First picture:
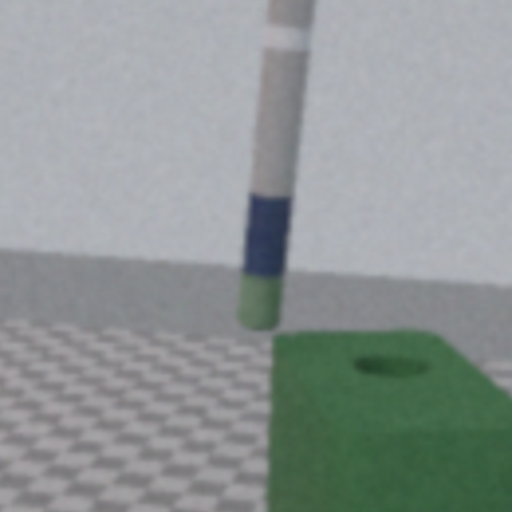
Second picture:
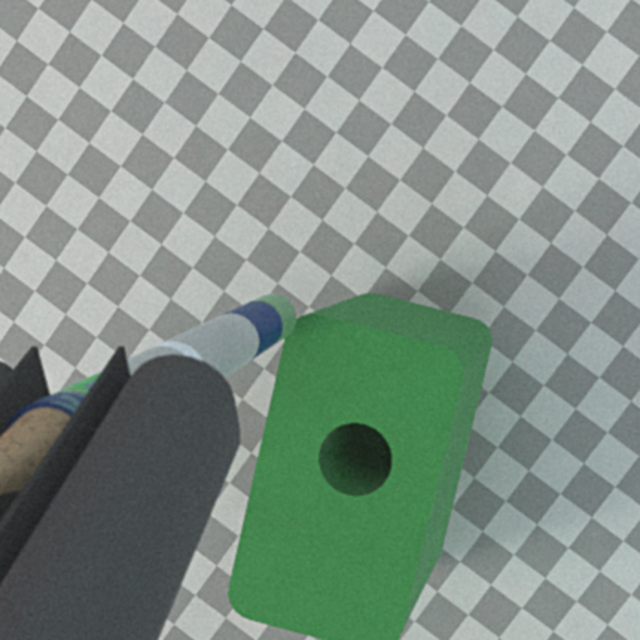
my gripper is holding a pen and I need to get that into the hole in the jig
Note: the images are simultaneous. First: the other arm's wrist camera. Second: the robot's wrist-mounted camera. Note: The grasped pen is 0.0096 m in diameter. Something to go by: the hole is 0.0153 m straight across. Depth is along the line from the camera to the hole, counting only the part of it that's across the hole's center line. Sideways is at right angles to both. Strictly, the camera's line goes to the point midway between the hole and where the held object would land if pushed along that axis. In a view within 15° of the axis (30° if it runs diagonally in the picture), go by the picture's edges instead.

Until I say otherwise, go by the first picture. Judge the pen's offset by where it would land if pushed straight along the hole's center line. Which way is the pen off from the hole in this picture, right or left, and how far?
Left, 27.6 mm
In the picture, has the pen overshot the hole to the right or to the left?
It has overshot to the left.
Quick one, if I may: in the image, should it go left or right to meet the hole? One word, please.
right
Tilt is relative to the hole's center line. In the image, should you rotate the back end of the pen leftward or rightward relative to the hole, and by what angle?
Leftward, 4°
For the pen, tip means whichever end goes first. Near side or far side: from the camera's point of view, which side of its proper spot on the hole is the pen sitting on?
Far side
